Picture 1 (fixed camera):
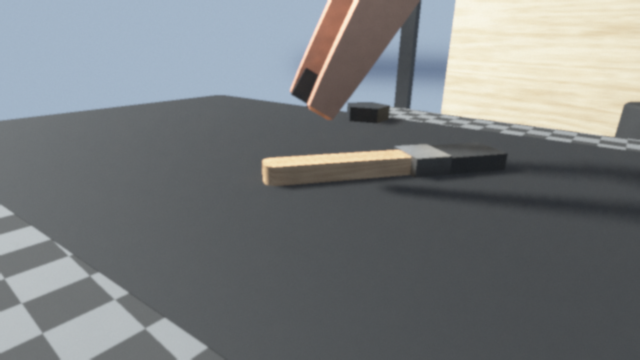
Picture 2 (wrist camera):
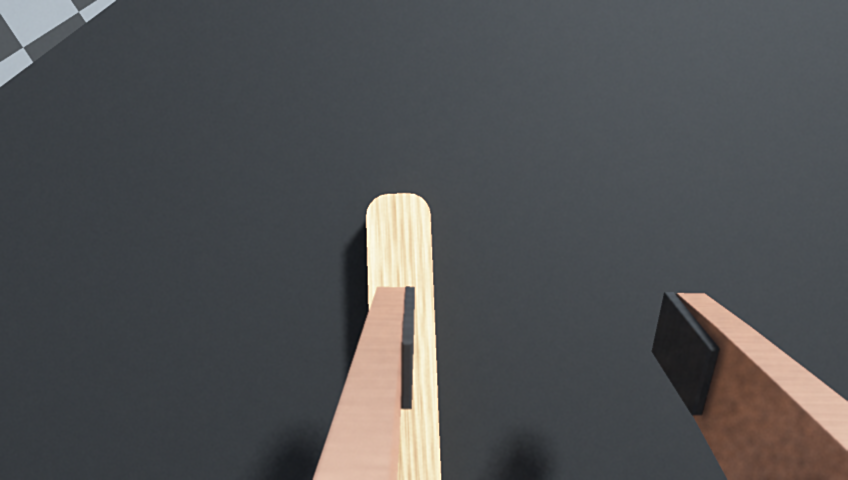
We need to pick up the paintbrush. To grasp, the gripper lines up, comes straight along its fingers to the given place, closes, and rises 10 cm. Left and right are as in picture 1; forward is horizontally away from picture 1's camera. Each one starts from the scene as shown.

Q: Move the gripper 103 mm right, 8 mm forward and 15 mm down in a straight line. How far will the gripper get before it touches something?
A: All the way

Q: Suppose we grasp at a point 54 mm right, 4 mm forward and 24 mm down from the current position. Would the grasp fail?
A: Yes.

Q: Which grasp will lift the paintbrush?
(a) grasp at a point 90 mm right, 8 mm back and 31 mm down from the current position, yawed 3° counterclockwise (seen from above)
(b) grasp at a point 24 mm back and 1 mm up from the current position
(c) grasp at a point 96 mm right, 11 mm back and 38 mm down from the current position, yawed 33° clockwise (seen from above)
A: (a)

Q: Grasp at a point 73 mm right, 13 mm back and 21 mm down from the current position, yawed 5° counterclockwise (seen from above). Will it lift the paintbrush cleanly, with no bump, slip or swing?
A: No

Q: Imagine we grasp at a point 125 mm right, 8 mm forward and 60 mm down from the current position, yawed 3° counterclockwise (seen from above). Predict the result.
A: A finger hits the table on the way in.

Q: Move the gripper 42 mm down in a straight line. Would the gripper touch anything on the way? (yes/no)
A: yes
